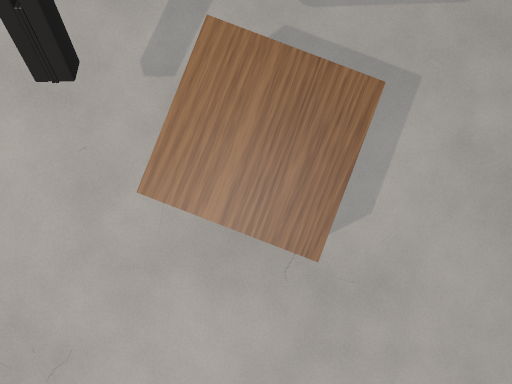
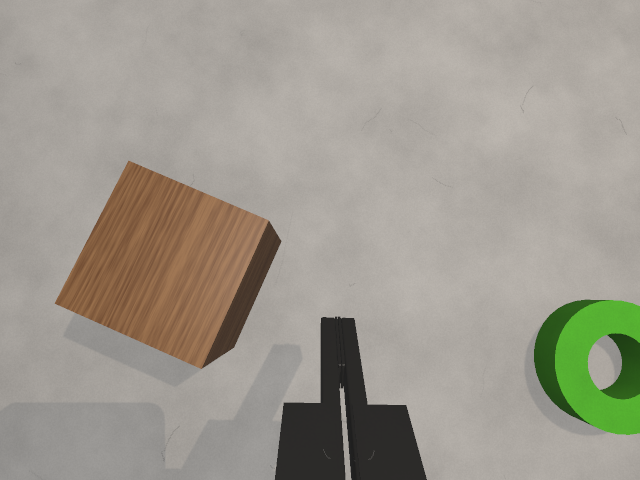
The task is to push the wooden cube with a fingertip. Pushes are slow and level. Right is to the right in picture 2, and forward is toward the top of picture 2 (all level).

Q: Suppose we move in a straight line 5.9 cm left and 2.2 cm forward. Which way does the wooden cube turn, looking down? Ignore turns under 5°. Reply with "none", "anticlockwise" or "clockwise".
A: none

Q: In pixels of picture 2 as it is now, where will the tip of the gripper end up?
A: (194, 272)

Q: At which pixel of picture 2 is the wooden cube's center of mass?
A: (188, 266)

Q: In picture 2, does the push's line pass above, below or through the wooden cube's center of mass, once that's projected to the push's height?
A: Through it

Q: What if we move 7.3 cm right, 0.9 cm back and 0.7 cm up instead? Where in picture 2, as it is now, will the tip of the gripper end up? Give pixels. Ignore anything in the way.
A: (524, 350)

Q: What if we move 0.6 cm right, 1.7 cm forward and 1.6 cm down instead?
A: (349, 286)

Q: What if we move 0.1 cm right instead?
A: (340, 326)

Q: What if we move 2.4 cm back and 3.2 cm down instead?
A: (333, 372)
